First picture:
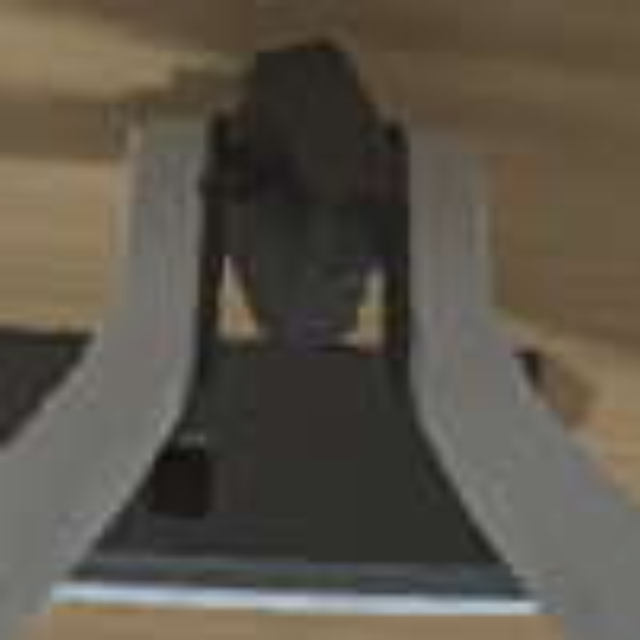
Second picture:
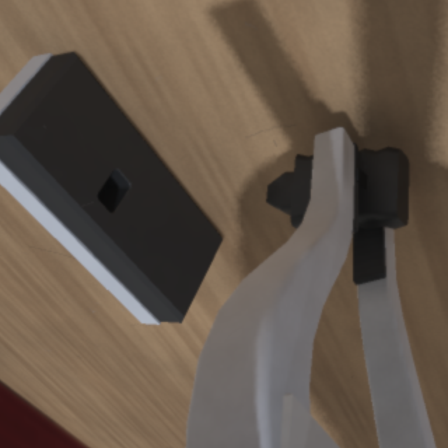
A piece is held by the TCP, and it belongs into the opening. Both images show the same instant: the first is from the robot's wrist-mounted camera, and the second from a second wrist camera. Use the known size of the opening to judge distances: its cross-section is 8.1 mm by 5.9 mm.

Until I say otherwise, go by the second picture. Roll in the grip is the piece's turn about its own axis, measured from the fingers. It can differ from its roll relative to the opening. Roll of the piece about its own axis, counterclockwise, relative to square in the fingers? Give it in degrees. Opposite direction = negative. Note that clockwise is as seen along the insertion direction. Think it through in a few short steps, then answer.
Across its tip, its midline runs from (269, 204) to (270, 186)
Square in the fingers, that would run from (267, 202) to (272, 188)
So it's rolled about 24° counterclockwise
So: 24
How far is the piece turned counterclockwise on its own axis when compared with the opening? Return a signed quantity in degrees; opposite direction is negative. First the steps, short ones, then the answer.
Across its tip, its midline runs from (269, 204) to (270, 186)
Matched to the opening, that would run from (267, 202) to (272, 188)
So it's rolled about 24° counterclockwise
So: 24
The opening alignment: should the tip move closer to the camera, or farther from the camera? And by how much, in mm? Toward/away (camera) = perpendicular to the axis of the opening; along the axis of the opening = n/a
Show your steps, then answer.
The second picture: tip at (269, 195), opening at (114, 190)
The first picture: tip at (270, 310), opening at (180, 476)
Let g be the gap along the axis, d the offset away from the second picture's camera, and s the offset downward in the second picture
s ≈ 2.6 mm
In the second picture it looks 29.5 mm out along the axis: 0.68 g + 0.73 d - 0.01 s = 29.5
In the first picture it looks 7.6 mm across the axis (right is positive): 0.77 d + 0.63 s = 7.6
Solving: g = 35.1 mm, d = 7.7 mm
So: Closer, 7.7 mm
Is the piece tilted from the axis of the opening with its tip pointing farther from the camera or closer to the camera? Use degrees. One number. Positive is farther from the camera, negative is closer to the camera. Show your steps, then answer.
If it were straight, the piece would be seen about 55° from end-on
It's seen about 63° from end-on
Its tail end leans 63 - 55 = 8° farther from the camera, so its tip points closer to the camera
So: -8
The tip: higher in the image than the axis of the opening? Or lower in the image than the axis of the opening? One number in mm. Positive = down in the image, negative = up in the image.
2.6
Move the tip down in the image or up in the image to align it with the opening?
Up
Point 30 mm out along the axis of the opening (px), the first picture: (179, 364)
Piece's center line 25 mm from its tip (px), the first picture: (321, 140)
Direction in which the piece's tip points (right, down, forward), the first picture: [-0.14, 0.63, 0.77]
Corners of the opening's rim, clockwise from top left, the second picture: (116, 167), (131, 185), (113, 214), (96, 196)
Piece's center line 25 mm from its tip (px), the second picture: (389, 187)
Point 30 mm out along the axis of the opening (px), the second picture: (225, 184)
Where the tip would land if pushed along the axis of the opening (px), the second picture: (141, 201)
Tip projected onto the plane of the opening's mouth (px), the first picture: (256, 449)
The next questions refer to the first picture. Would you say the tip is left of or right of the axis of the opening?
Right
